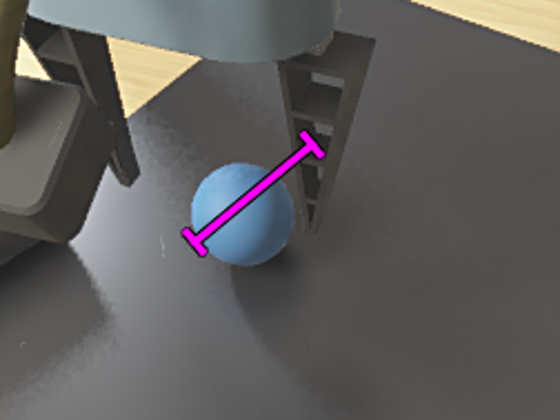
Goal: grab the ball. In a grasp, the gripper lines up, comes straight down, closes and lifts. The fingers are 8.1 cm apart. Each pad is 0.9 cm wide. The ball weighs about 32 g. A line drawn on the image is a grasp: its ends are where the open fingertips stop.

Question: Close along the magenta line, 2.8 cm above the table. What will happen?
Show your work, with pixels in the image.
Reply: Open fingertips: (194, 242) and (312, 144)
Way in: clear.
The fingers overlap it by 1.8 cm from their tips.
Width at the pads: 4.4 cm
Once gripped, the pads press on it about 10° from head-on.
Weight: about 32 g
Center of mass: (243, 214), 0.2 cm horizontally from the middle of where it's gripped
The pads can hold that.
Answer: It's held firmly, and lifts cleanly.
